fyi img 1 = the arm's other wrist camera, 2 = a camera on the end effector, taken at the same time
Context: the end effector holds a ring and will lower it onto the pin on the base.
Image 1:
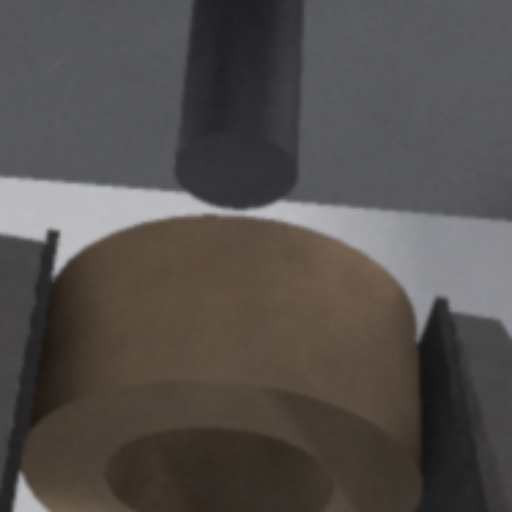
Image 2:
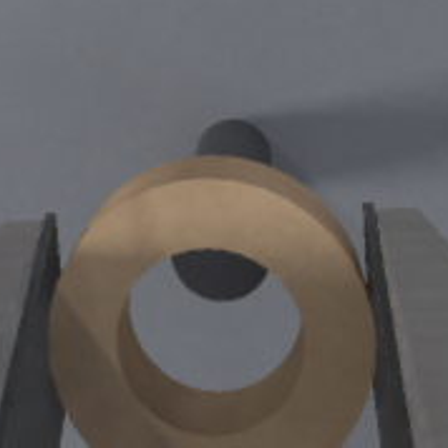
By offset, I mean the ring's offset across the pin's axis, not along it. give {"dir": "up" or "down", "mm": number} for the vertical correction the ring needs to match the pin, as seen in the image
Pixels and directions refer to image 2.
{"dir": "up", "mm": 1.5}

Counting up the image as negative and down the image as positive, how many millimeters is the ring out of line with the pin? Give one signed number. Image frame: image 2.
+1.5 mm
